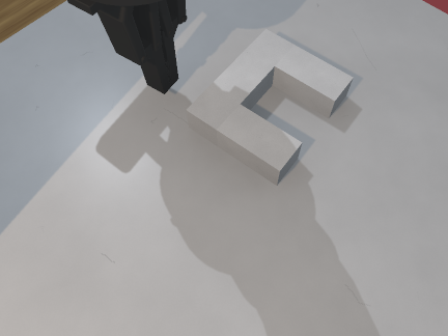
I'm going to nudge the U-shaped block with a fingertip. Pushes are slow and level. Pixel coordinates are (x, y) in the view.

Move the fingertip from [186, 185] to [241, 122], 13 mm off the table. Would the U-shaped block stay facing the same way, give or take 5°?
Yes.
